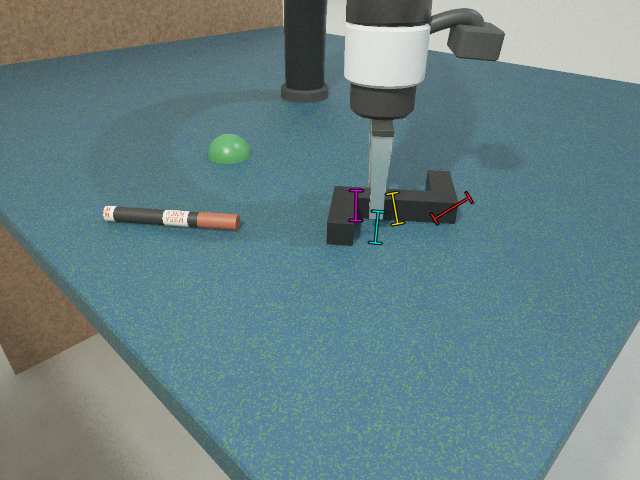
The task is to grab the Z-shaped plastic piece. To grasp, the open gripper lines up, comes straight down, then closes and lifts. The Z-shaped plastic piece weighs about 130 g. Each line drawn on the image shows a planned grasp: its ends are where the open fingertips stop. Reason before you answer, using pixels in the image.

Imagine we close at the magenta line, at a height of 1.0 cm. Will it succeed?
Open fingertips: [355, 220] and [356, 190]
Way in: a finger hits the Z-shaped plastic piece at [350, 208].
Answer: No
